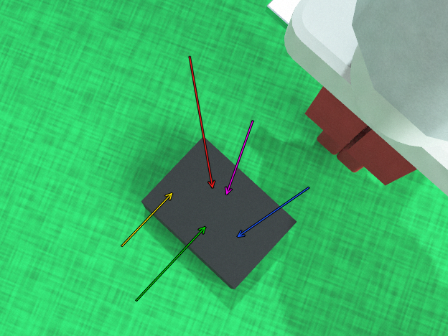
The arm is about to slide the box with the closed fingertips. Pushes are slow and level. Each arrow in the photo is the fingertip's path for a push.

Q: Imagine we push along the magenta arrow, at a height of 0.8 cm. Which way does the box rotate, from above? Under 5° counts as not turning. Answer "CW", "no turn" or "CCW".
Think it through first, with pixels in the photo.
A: The push goes from (252, 121) to (226, 193).
In the photo, it goes mostly down.
The center of mass is at (217, 214).
The push's line passes through the center of mass.
Pushing down, through the center of mass, slides it with almost no turn.
Answer: no turn
